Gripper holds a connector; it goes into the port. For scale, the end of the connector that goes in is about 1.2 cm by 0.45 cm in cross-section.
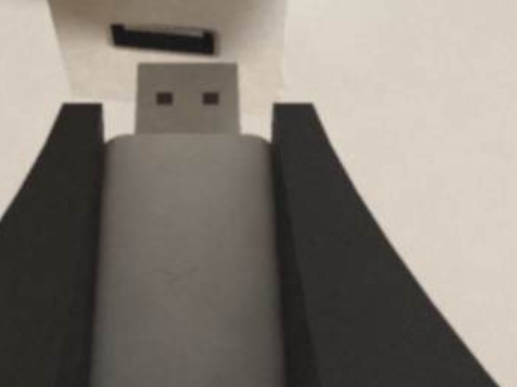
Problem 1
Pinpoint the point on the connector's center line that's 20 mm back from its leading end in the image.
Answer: (187, 215)
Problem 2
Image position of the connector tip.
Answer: (187, 73)
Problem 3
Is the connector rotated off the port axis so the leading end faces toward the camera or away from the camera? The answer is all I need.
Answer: Away
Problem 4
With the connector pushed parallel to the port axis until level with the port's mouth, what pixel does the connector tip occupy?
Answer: (191, 47)
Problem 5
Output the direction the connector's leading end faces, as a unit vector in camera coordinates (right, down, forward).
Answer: [0.00, -0.73, 0.69]
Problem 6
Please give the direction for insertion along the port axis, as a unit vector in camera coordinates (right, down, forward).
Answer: [0.13, -0.82, 0.56]
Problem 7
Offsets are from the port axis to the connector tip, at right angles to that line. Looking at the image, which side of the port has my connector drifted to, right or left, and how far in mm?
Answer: Right, 3.7 mm
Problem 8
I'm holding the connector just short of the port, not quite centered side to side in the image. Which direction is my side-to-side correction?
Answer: Leftward.
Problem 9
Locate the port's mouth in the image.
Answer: (162, 39)
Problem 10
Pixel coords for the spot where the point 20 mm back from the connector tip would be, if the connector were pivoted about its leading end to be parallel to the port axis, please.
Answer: (163, 228)
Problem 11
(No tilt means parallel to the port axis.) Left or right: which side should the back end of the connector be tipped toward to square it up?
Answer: Left
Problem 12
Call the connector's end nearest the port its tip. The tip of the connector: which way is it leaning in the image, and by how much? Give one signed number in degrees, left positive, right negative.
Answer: 7°
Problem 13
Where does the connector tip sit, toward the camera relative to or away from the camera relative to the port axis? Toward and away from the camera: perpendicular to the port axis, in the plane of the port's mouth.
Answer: Away
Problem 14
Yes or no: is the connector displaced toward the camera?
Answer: No
